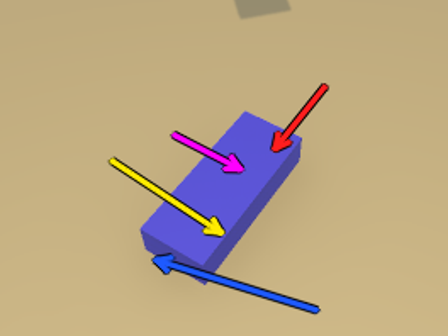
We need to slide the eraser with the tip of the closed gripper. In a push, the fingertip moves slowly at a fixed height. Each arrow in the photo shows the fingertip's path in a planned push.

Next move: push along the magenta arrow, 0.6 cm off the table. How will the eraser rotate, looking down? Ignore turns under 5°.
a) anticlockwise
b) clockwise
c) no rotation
b

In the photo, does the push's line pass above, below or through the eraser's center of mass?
Above it

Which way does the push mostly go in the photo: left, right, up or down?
right

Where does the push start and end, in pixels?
From (174, 135) to (240, 169)
